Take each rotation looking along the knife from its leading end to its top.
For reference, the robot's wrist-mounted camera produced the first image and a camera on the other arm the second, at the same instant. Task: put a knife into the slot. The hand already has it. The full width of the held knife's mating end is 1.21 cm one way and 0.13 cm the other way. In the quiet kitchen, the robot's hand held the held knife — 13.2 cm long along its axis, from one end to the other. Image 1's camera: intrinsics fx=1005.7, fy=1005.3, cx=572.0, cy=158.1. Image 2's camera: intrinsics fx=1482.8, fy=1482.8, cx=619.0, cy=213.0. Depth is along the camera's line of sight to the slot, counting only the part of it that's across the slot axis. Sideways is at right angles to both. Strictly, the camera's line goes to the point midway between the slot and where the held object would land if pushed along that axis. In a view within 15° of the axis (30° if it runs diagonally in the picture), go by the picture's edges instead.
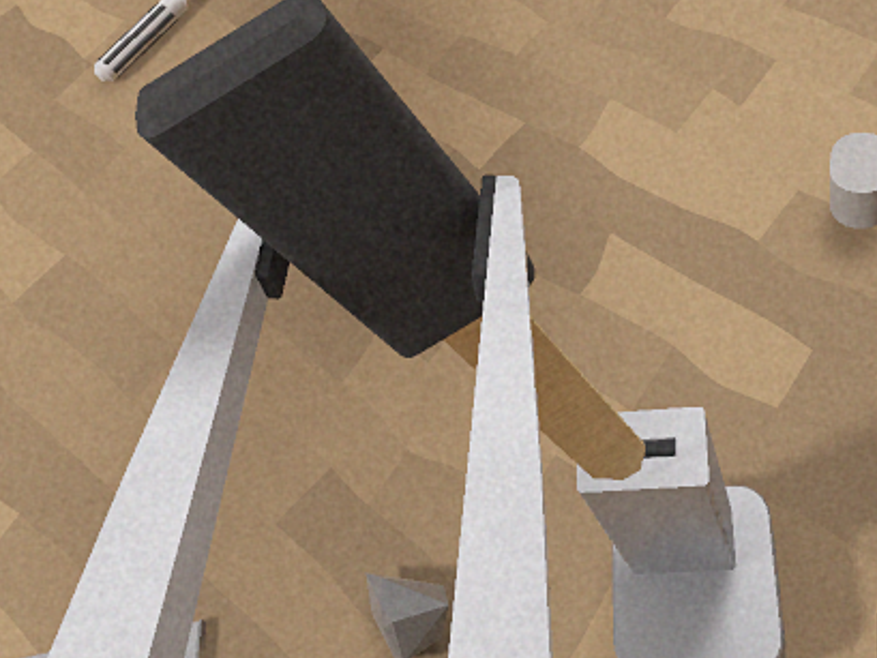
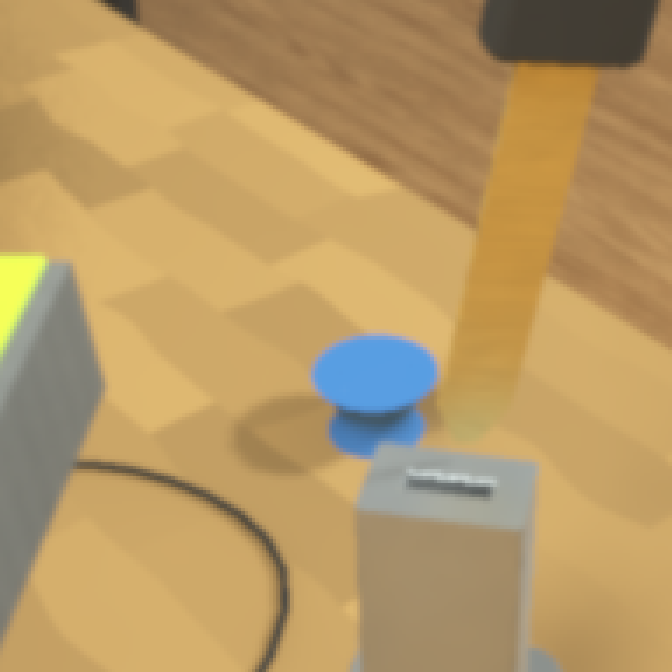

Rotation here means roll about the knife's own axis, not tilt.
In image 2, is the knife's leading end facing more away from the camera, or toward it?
away
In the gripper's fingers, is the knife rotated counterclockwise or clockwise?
clockwise
